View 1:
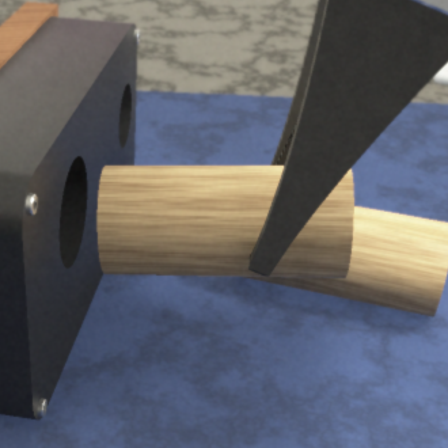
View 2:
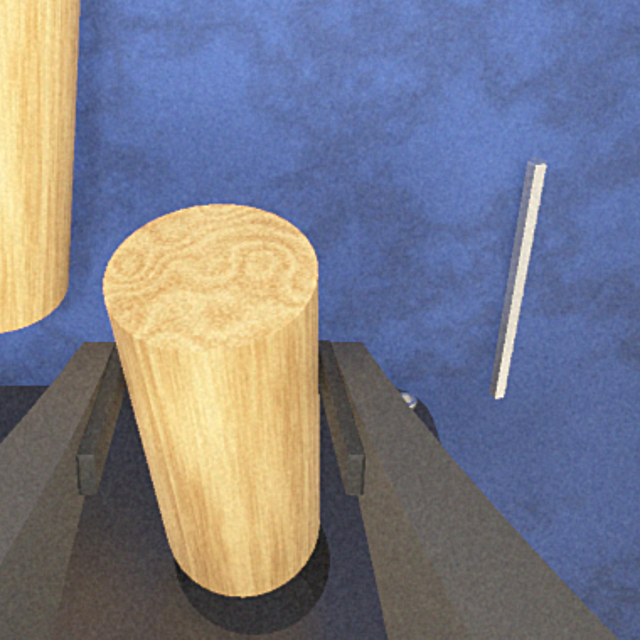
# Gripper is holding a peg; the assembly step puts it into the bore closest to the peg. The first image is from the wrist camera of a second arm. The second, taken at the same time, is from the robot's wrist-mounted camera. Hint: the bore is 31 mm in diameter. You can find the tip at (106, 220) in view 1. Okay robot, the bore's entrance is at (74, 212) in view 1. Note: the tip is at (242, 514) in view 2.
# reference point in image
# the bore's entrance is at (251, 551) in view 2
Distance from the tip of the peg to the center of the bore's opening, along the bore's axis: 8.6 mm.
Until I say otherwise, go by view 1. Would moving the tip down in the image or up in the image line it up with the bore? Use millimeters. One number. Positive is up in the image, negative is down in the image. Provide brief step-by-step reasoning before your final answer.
Tip at (106, 220), bore at (74, 212)
Gap along the axis ≈ 8.6 mm
Pushed straight in, it lands at (76, 216)
Its miss has a component of 3.7 px down in the image
Scale that way ≈ 3.63 px/mm
Offset = 3.7 / 3.63 = 1.0 mm
So: 1.0
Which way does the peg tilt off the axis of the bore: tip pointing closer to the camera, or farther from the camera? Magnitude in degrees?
closer, 2°
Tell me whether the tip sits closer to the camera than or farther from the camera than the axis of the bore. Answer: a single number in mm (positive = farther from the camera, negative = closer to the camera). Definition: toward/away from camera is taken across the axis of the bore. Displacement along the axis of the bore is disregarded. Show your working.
View 1: tip at (106, 220), bore at (74, 212)
View 2: tip at (242, 514), bore at (251, 551)
Let g be the gap along the axis, d the offset away from view 1's camera, and s the offset downward in view 1
s ≈ 1.0 mm
In view 1 it looks 9.0 mm out along the axis: 0.97 g + 0.23 d = 9.0
In view 2 it looks -2.1 mm across the axis (right is positive): -0.9 d + 0.44 s = -2.1
Solving: g = 8.6 mm, d = 2.8 mm
So: 2.8
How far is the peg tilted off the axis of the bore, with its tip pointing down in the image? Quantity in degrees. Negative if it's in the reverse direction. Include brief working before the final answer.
Tip at (106, 220)
50 mm back along its center line: (288, 221)
If it were straight, that would be at (287, 241)
The difference has a component of 19.9 px up in the image
At about 3.74 px/mm, that's 19.9 / 3.74 = 5.3 mm
Its back end leans asin(5.3 / 50) = 6° that way, so its tip points down in the image
So: 6
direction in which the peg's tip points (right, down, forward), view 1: [-0.99, -0.02, 0.12]
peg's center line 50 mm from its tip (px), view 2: (219, 342)
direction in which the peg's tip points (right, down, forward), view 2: [0.08, 0.81, 0.59]
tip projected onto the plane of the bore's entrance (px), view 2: (242, 540)
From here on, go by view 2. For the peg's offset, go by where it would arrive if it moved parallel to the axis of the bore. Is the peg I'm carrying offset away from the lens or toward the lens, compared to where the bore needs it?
It's offset away from the lens.
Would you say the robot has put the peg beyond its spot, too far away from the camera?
Yes
